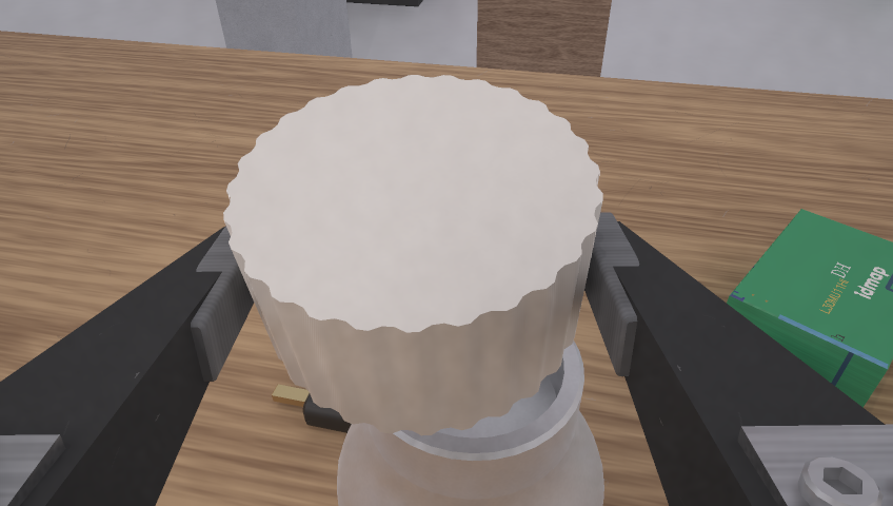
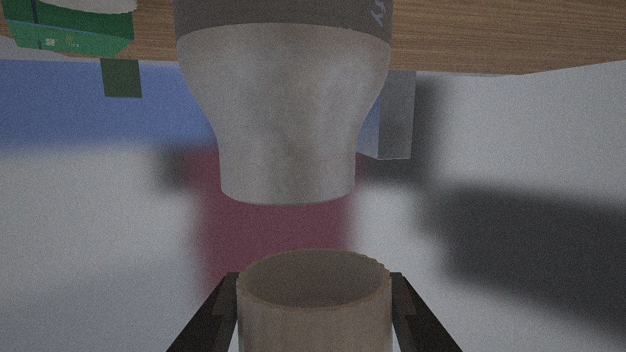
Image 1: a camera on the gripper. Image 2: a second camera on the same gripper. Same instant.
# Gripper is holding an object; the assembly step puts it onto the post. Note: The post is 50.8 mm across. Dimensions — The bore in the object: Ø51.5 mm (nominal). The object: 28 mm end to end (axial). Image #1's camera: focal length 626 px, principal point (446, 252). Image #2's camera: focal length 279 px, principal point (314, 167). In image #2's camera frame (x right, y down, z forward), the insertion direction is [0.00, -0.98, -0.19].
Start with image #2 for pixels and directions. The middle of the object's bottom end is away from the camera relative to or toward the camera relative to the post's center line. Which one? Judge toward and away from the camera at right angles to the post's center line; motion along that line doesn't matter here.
Toward
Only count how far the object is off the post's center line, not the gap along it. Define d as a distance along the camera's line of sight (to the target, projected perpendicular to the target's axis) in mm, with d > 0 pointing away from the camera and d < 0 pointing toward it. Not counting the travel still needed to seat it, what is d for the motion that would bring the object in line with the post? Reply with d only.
10.9
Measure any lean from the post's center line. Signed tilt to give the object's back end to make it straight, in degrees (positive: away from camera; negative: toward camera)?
+9°
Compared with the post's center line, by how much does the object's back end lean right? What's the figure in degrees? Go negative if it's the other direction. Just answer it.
1
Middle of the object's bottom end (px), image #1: (424, 291)
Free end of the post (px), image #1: (472, 359)
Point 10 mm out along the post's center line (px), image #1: (472, 329)
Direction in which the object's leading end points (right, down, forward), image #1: [0.04, 0.67, 0.74]
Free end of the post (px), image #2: (289, 185)
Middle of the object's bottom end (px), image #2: (313, 271)
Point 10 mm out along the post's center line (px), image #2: (289, 210)
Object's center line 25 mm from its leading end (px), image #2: (315, 336)
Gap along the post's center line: 30.7 mm
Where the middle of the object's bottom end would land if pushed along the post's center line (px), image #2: (313, 193)
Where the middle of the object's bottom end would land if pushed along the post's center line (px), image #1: (428, 397)
